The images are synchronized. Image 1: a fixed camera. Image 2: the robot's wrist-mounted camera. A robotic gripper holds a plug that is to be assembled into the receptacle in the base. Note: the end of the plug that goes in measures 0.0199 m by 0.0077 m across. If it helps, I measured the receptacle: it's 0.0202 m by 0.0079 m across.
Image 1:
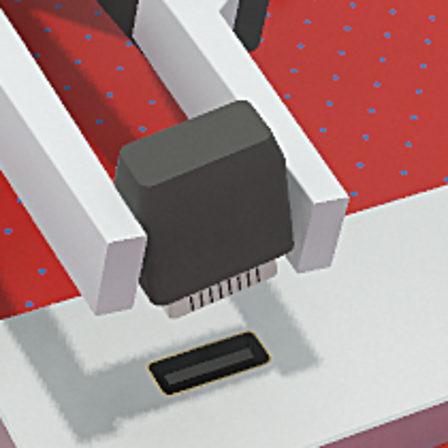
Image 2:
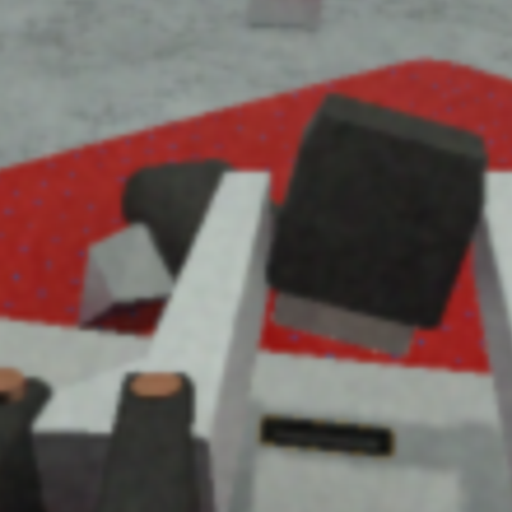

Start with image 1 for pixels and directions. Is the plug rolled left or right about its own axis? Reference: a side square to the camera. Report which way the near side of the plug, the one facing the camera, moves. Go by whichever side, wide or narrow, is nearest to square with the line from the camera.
right
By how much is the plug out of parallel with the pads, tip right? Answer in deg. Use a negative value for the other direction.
16
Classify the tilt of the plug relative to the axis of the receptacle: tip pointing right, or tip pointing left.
right
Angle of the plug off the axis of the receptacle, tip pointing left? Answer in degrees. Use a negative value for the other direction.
-9
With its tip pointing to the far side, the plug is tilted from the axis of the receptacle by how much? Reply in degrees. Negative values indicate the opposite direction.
4
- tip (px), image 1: (216, 283)
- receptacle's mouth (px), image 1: (209, 363)
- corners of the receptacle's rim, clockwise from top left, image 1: (145, 364), (251, 330), (272, 361), (165, 396)
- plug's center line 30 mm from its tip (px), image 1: (197, 152)
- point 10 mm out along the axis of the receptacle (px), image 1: (212, 321)
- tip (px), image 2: (340, 328)
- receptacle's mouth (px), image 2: (326, 436)
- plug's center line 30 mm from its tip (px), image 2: (401, 140)
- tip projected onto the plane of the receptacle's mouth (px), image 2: (326, 435)
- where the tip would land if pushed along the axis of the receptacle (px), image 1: (210, 363)
